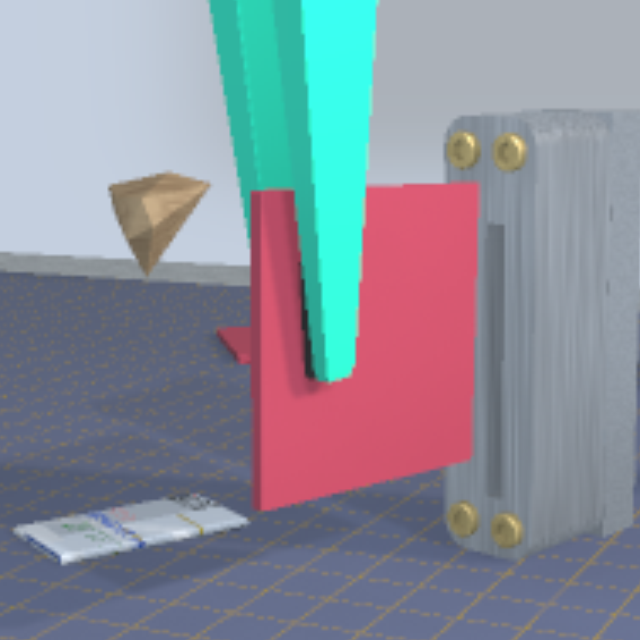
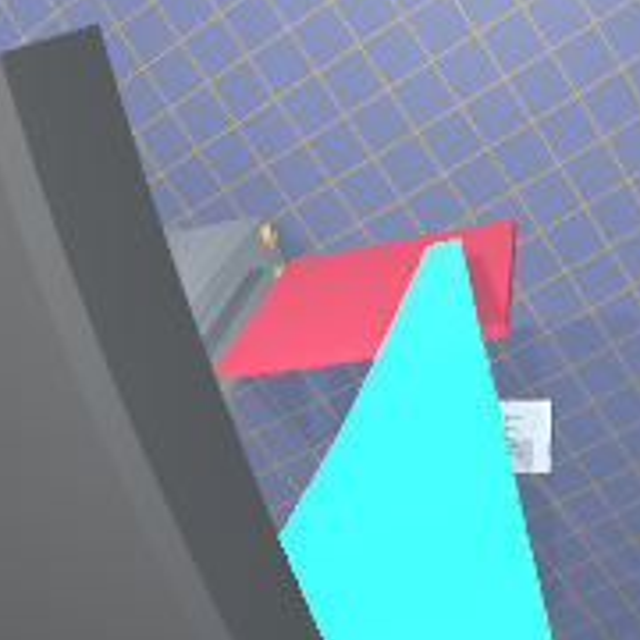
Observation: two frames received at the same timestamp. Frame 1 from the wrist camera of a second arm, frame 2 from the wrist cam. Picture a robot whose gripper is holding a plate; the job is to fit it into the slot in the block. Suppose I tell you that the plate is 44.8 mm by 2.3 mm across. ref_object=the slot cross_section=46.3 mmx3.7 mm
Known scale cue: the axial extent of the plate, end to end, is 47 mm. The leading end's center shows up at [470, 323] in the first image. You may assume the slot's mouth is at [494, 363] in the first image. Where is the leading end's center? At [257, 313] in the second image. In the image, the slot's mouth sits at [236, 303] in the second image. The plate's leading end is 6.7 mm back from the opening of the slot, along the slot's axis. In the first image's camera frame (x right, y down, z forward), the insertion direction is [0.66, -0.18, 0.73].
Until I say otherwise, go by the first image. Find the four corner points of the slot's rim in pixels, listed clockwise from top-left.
[486, 223], [504, 224], [502, 499], [485, 495]
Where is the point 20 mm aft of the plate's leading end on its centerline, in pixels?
[386, 335]
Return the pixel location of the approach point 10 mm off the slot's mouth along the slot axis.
[456, 373]
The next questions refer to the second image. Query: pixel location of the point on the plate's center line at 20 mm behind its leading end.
[362, 296]
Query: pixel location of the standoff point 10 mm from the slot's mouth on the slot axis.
[284, 294]
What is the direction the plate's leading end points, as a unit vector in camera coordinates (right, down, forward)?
[-0.95, 0.22, 0.20]
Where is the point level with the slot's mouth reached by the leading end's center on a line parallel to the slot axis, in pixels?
[223, 319]
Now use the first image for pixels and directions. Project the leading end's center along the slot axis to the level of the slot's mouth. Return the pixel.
[496, 317]
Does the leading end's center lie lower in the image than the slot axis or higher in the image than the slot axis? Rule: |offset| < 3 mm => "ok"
higher
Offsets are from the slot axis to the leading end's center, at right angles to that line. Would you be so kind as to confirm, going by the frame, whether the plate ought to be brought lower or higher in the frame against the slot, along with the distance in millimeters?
Lower, 7.3 mm
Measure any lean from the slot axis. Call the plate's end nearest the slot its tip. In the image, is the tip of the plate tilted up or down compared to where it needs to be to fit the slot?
down
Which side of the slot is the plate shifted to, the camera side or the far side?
The camera side, 2.5 mm.
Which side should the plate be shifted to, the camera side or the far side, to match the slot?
The far side, 2.5 mm.
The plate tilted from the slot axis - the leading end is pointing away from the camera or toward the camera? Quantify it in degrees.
1° away
